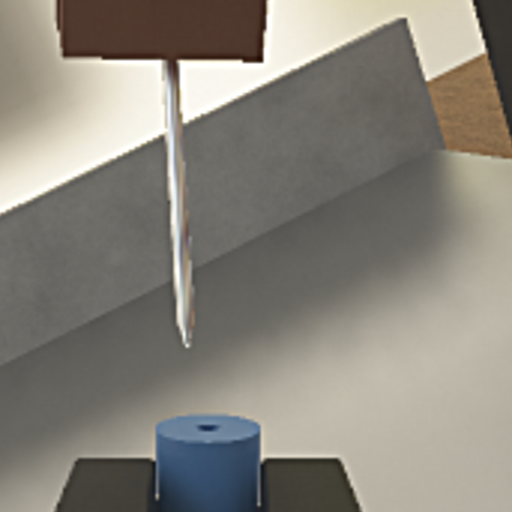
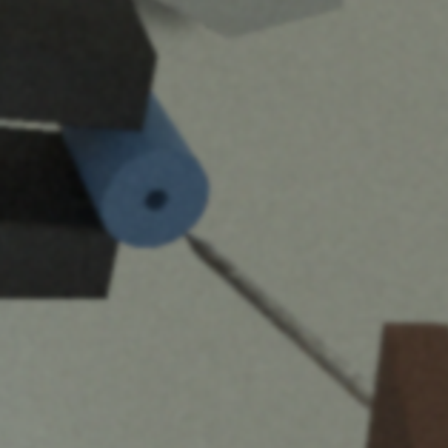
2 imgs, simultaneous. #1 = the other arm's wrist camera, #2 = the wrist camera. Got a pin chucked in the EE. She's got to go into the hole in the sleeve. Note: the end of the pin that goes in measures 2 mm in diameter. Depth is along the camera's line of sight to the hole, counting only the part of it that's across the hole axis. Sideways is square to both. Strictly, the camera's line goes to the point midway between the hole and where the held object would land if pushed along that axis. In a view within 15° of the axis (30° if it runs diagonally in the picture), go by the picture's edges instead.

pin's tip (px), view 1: (187, 347)
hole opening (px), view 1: (208, 427)
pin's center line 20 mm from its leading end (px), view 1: (176, 172)
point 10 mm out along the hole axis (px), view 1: (208, 345)
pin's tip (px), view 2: (184, 233)
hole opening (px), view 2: (156, 200)
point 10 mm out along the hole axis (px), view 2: (186, 254)
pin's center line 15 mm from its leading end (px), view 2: (278, 316)
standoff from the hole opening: 9.8 mm
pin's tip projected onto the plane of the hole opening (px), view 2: (154, 181)
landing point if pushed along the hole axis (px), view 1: (188, 429)

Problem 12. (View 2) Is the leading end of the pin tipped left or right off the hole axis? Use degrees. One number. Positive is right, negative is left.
-15

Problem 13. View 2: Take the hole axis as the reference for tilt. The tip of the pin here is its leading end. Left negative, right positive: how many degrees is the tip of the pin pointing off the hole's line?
-15°

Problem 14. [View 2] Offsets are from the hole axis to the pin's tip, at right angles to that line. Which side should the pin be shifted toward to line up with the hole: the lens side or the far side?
the far side
